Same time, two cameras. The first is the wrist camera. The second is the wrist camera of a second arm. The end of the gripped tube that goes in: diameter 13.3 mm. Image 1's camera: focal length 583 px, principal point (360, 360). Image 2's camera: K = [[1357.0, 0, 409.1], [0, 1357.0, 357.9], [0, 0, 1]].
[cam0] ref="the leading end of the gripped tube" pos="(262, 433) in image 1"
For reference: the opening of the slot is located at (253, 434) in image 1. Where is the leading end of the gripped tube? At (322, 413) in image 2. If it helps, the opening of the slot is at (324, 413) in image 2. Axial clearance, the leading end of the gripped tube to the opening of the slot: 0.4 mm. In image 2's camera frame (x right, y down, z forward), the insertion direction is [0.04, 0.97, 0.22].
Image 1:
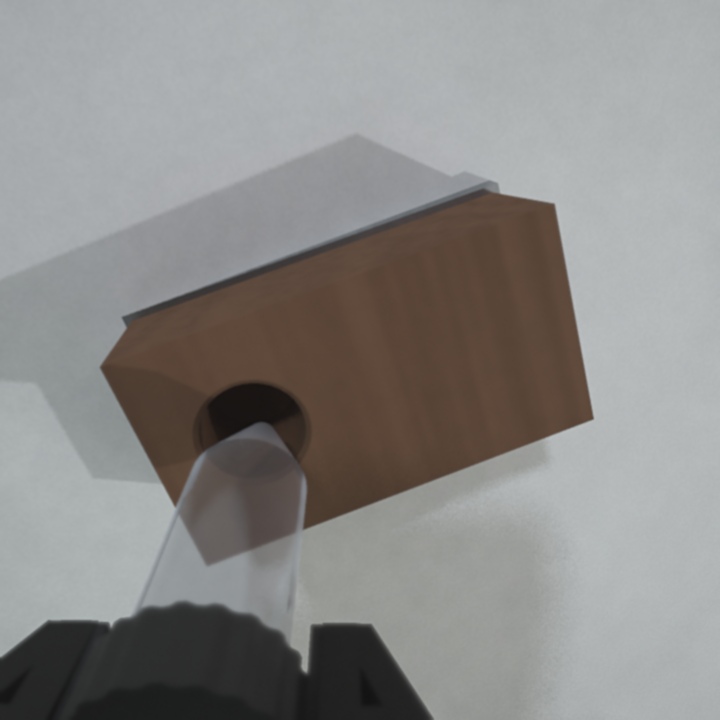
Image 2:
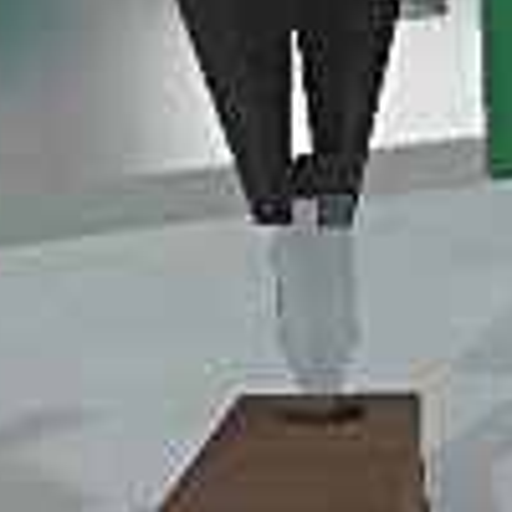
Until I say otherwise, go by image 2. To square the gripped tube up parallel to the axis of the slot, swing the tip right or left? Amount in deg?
0 degrees
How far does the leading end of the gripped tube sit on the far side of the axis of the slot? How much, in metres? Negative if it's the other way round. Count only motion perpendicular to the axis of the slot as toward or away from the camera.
-0.0012
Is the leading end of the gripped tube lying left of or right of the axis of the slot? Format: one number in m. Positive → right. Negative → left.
-0.0003
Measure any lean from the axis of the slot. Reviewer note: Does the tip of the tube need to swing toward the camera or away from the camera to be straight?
The tip needs to swing 10° away from the camera.
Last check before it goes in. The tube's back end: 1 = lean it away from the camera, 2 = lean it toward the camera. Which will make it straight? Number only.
2
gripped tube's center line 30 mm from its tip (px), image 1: (215, 617)
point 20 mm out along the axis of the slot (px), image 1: (253, 524)
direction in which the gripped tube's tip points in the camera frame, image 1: [-0.02, -0.41, 0.91]
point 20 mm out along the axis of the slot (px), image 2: (318, 296)
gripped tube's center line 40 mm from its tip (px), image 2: (309, 173)
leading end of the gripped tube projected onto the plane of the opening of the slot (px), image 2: (322, 415)
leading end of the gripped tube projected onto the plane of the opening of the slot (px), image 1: (262, 431)
